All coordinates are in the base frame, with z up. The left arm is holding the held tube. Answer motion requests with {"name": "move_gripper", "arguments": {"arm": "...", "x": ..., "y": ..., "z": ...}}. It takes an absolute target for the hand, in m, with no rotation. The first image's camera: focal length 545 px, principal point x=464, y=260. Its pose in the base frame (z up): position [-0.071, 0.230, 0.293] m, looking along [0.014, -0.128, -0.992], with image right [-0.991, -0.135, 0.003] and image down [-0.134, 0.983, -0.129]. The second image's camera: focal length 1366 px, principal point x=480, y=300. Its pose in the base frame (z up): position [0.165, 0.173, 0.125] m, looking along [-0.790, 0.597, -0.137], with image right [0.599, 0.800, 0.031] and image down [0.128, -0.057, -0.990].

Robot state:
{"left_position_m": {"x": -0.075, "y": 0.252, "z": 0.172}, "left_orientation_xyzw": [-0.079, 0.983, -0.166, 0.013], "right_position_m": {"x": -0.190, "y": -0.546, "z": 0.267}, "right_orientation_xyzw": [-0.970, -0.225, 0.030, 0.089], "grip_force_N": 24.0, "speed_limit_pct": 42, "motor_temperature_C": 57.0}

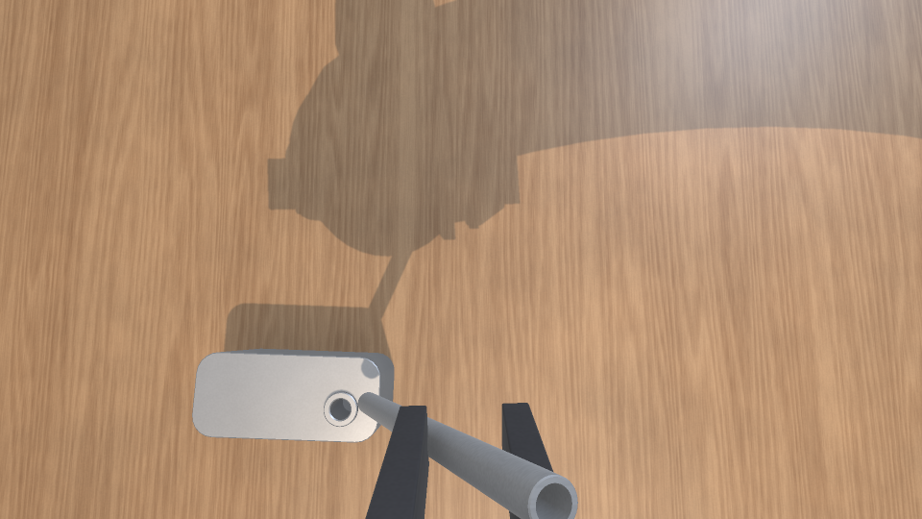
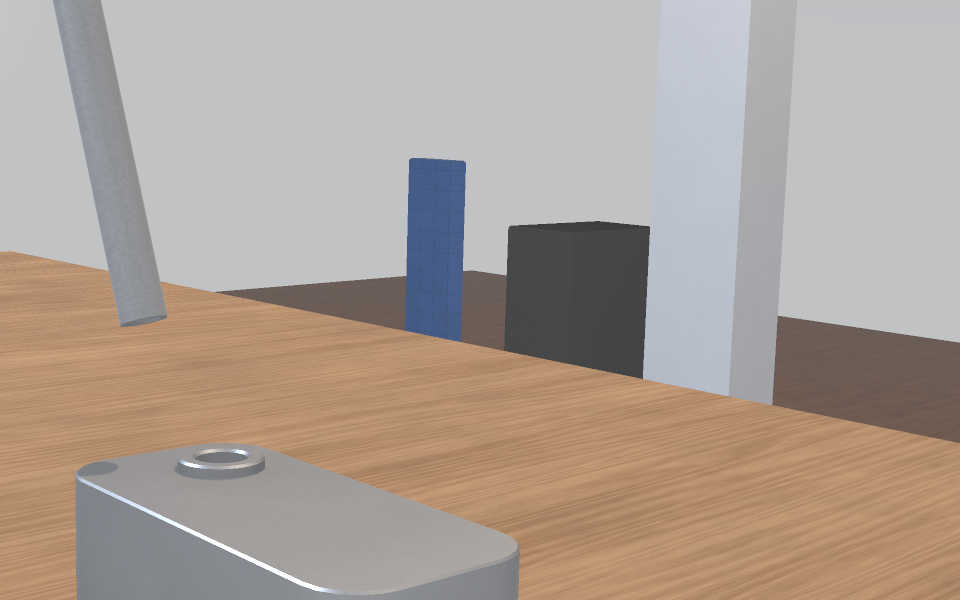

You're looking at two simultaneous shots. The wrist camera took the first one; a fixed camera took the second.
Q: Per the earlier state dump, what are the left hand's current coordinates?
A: {"x": -0.075, "y": 0.252, "z": 0.172}
